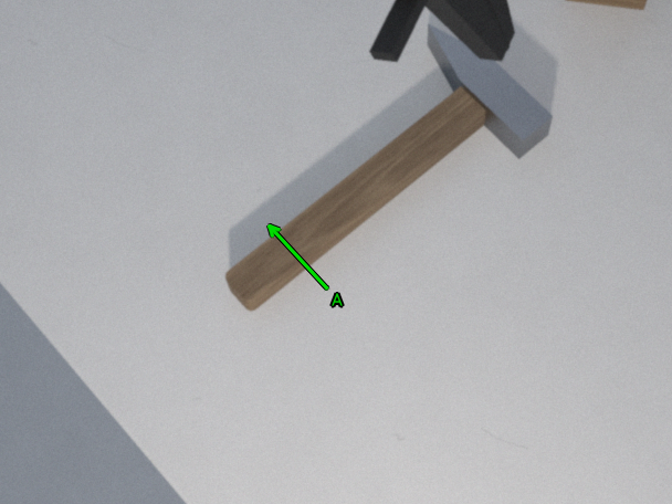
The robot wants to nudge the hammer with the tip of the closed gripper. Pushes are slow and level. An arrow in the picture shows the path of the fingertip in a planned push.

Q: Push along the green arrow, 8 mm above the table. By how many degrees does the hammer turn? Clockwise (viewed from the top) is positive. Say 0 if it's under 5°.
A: 18
